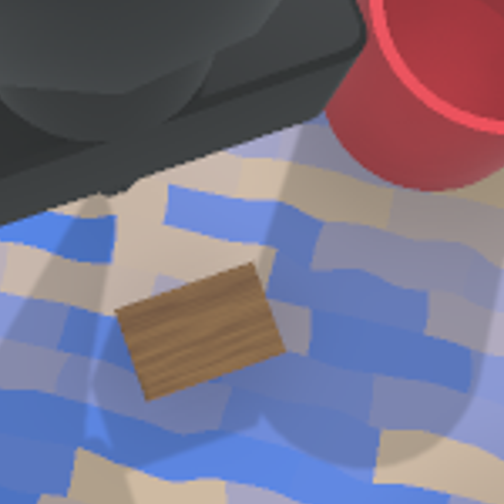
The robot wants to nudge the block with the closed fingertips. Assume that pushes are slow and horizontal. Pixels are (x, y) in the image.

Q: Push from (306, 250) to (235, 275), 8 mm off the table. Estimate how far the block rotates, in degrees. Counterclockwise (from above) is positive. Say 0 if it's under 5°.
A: 8
